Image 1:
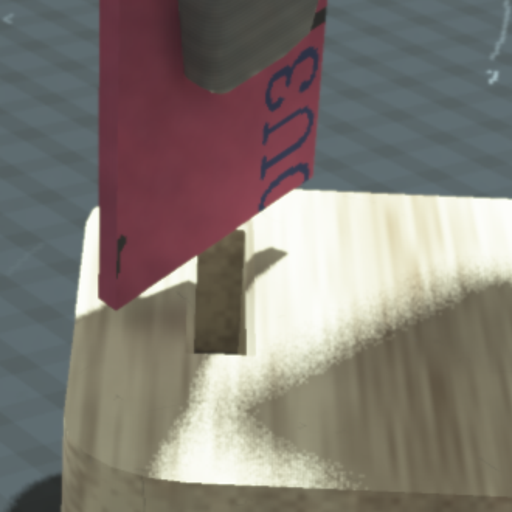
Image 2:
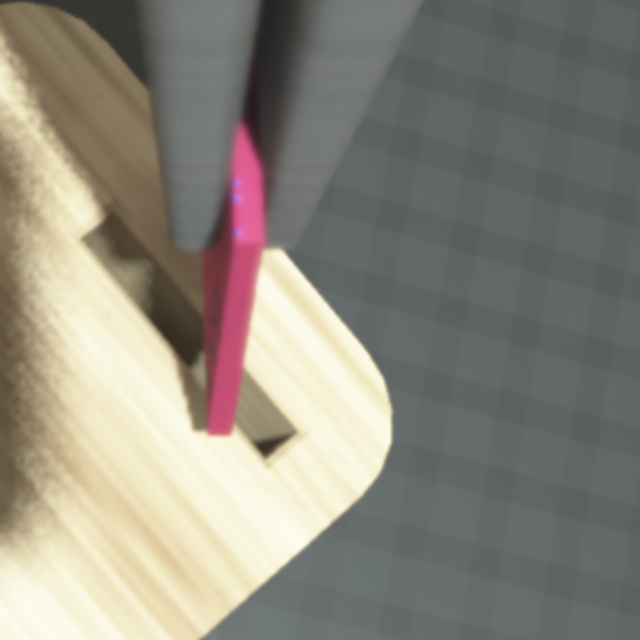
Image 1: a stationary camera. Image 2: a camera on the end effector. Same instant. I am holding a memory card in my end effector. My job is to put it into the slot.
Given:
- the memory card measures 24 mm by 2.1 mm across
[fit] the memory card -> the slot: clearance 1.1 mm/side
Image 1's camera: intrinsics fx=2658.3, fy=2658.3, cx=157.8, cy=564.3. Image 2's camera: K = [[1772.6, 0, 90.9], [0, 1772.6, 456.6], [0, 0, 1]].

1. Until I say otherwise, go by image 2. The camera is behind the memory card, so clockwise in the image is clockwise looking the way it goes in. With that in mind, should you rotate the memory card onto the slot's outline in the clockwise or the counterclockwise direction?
Rotate it in the counterclockwise direction.
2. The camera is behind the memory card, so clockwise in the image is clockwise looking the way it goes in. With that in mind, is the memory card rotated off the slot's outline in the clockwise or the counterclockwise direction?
It's rotated off in the clockwise direction.
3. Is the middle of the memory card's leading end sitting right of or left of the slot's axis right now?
Right
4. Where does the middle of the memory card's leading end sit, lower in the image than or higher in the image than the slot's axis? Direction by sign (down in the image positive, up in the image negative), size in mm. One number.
-0.7
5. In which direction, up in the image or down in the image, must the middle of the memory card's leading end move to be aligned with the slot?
Down
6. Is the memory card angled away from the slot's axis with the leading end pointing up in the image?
No
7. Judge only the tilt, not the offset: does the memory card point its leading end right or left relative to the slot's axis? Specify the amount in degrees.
11° right
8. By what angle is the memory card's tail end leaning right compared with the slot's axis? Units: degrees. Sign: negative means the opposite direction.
-11
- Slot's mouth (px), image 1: (221, 282)
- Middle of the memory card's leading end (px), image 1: (207, 238)
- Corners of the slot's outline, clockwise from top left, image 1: (198, 220), (245, 222), (247, 352), (194, 349)
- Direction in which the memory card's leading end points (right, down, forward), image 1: [-0.02, 0.66, 0.75]
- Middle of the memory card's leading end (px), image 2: (215, 314)
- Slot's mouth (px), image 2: (191, 333)
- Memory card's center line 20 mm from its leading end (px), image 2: (231, 189)
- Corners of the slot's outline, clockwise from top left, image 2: (81, 235), (116, 208), (301, 430), (267, 459)
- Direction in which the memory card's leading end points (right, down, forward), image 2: [0.00, 0.42, 0.91]
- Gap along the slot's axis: 4.0 mm
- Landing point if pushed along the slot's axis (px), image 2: (203, 325)
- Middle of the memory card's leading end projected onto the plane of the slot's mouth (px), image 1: (205, 281)
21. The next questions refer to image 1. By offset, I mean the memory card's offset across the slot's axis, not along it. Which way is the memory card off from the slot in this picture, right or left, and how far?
Left, 1.3 mm
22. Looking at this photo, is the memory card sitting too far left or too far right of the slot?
It's sitting too far left.
